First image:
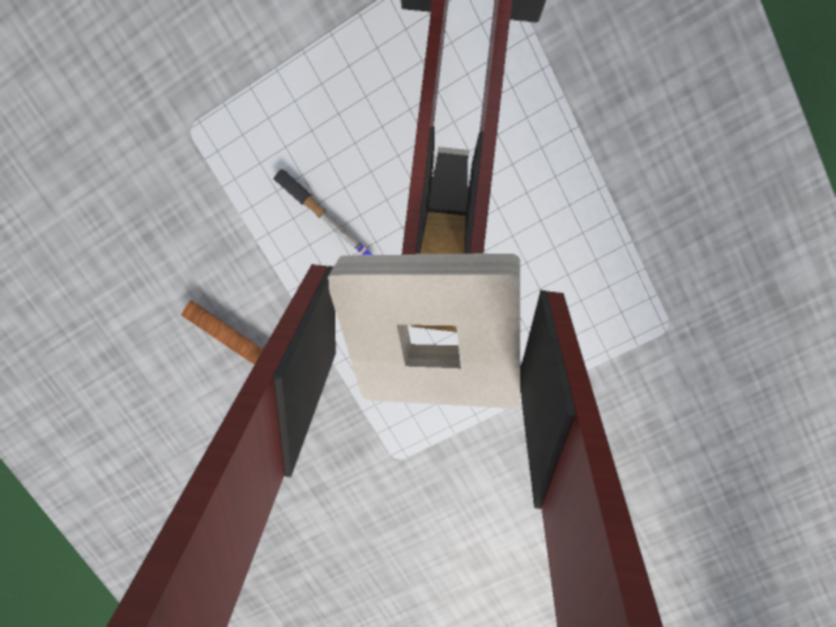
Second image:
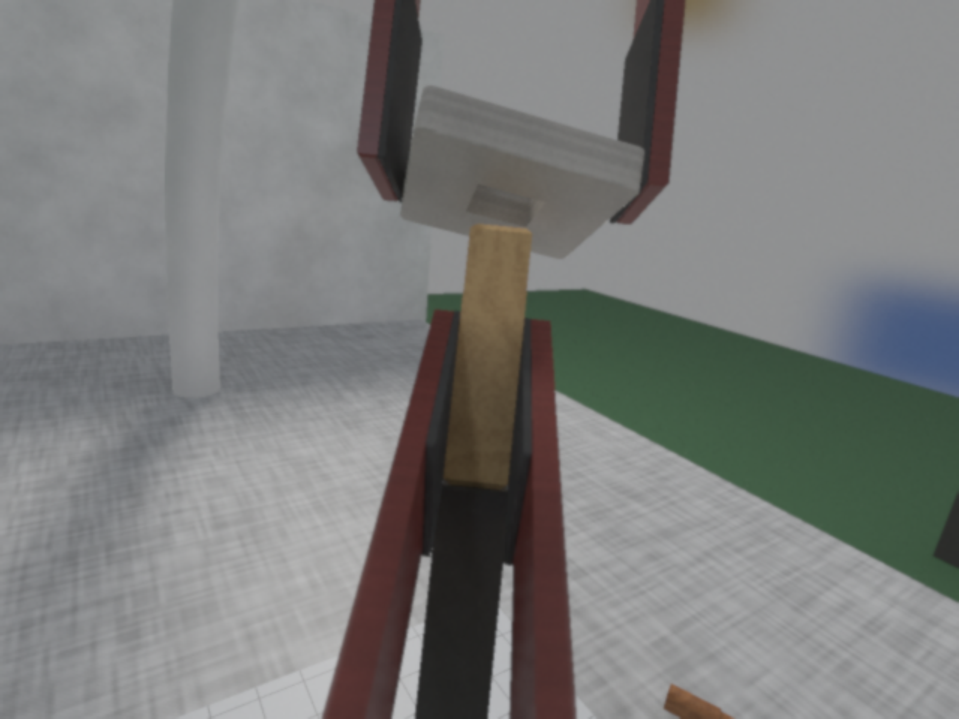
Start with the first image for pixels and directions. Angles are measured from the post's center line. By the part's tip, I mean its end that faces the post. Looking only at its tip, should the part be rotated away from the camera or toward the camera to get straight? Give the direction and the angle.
Away from the camera, 7°
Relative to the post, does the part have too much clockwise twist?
No.
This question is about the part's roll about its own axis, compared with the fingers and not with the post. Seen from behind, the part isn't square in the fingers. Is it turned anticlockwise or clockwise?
anticlockwise
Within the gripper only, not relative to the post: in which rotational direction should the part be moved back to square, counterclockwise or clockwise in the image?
Clockwise
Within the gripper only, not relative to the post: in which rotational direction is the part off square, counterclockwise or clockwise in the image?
Counterclockwise
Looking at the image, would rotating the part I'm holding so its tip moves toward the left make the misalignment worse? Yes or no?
No
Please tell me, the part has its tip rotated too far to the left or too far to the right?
Too far to the right.
